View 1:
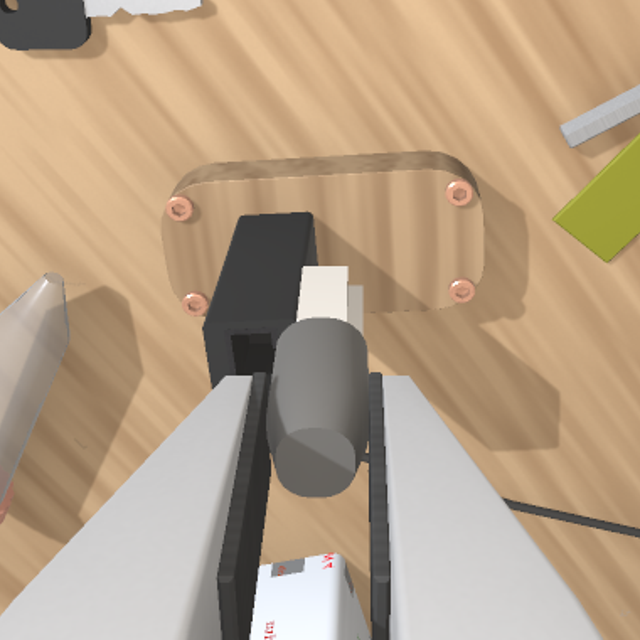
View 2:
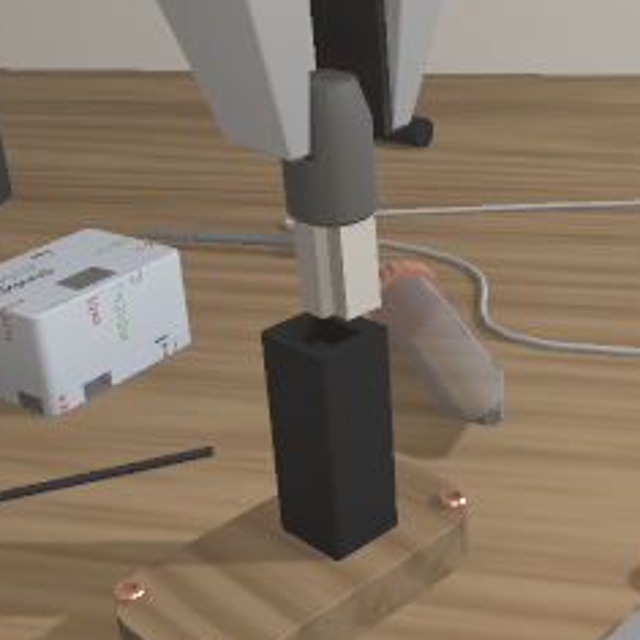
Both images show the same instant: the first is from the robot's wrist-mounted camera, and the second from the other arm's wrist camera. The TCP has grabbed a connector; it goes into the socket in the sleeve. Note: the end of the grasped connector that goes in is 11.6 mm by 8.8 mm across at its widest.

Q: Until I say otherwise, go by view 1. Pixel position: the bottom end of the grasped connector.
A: (325, 298)
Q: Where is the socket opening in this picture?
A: (254, 362)
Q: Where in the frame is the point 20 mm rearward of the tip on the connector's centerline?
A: (320, 381)
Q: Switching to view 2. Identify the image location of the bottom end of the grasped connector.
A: (340, 304)
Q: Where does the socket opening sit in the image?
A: (324, 329)
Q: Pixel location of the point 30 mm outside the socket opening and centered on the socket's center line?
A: (311, 171)
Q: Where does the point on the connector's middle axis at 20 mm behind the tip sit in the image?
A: (329, 180)
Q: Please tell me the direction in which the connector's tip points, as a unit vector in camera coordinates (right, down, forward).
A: [0.06, 0.88, 0.46]
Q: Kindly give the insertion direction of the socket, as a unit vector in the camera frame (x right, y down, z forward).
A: [0.04, 0.89, 0.45]
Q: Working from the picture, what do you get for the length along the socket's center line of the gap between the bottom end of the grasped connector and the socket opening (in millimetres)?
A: 17
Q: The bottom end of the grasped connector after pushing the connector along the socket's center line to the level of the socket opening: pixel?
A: (347, 400)
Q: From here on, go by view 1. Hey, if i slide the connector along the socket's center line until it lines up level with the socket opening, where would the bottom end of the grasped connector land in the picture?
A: (331, 245)
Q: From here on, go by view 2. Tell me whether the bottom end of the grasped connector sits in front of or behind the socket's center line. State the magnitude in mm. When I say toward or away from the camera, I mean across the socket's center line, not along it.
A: 28 mm in front
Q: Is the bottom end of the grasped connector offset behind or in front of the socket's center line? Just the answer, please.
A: In front
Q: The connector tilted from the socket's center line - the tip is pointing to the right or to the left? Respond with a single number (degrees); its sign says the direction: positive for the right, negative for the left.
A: 1
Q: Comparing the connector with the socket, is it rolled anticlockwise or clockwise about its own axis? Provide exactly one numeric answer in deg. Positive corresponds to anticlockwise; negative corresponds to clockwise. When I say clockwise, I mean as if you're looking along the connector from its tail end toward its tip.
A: -4
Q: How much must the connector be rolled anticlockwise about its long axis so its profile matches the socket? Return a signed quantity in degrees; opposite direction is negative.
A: 4
